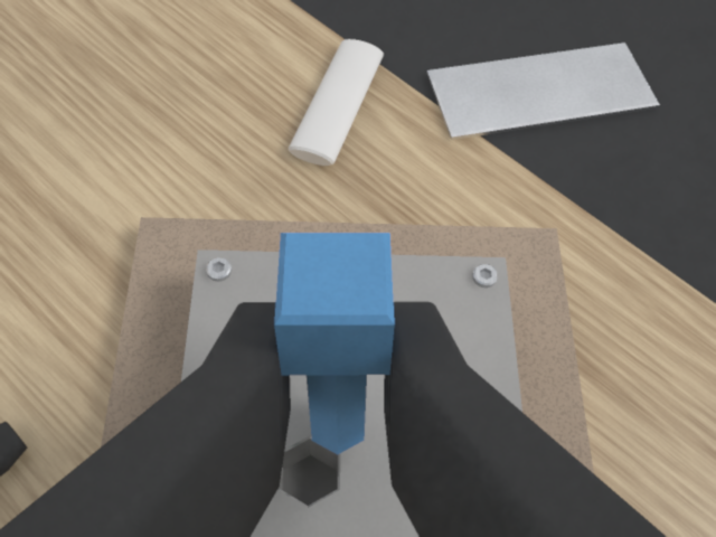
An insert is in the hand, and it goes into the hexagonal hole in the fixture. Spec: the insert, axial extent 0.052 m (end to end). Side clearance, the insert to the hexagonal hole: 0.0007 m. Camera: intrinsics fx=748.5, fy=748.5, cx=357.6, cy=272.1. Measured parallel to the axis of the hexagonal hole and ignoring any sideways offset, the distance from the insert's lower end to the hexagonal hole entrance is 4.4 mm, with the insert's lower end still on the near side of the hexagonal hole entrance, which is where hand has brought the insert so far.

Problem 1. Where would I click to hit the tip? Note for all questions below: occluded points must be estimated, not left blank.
[338, 427]

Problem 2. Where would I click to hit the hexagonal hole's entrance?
[308, 470]

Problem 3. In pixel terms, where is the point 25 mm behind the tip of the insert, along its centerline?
[336, 365]

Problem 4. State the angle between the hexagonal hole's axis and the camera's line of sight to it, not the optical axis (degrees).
15°

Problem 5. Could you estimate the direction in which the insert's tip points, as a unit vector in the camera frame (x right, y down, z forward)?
[-0.01, 0.60, 0.80]

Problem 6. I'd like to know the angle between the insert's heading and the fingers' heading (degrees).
55°

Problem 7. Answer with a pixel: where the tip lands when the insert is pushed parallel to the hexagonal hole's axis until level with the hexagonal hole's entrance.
[337, 434]

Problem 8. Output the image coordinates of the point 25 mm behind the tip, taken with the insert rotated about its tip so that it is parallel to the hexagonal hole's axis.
[341, 382]

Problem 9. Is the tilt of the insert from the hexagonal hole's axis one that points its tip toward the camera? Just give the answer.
yes

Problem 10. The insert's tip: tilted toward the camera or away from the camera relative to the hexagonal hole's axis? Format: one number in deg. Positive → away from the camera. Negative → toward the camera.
-7

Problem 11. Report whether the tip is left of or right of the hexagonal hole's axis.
right

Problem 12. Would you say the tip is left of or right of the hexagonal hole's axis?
right

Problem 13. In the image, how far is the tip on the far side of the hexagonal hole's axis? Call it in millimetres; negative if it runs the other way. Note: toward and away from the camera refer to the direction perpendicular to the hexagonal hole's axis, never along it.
7.5

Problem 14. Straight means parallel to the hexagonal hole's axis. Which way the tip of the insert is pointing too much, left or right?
It points too much to the right.

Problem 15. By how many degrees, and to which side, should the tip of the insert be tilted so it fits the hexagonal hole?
2° to the left
